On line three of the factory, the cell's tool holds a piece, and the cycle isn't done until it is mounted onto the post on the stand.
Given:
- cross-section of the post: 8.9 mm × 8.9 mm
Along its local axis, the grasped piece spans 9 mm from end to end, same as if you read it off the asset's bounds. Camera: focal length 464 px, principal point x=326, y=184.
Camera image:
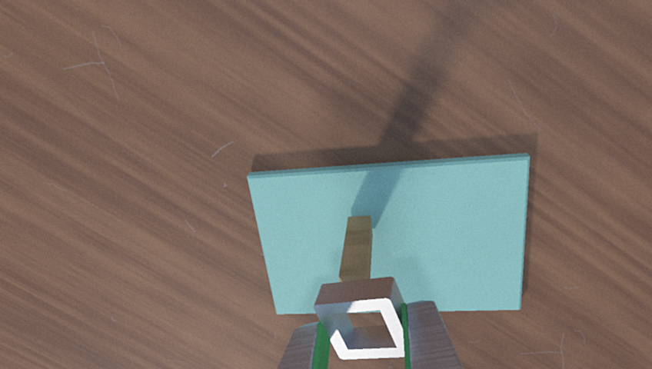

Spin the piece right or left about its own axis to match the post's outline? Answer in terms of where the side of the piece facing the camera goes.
right

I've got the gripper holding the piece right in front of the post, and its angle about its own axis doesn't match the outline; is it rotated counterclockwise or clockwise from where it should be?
It's rotated 13° counterclockwise from where it should be.

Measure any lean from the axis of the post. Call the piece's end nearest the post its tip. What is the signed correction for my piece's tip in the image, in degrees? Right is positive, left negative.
-8°

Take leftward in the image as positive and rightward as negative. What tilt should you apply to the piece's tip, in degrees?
8°
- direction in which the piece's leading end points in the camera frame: [0.25, -0.54, 0.80]
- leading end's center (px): x=368, y=307
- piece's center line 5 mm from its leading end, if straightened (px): x=368, y=319
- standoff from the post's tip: 1.06 cm
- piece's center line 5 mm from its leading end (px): x=365, y=321
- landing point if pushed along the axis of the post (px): x=369, y=285
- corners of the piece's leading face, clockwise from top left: x=320, y=283, x=393, y=275, x=417, y=331, x=346, y=335

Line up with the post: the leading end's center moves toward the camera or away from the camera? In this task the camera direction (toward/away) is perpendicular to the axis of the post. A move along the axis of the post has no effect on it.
away

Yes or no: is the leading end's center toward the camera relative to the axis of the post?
yes
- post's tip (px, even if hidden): x=353, y=290

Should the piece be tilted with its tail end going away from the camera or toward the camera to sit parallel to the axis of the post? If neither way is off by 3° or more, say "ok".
toward

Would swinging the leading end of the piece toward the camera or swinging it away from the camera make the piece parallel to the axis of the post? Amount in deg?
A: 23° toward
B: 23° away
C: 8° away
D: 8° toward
C

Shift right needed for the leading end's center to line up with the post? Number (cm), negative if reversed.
-0.49

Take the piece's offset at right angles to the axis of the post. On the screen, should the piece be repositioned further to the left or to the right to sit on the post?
It should be repositioned further to the left.
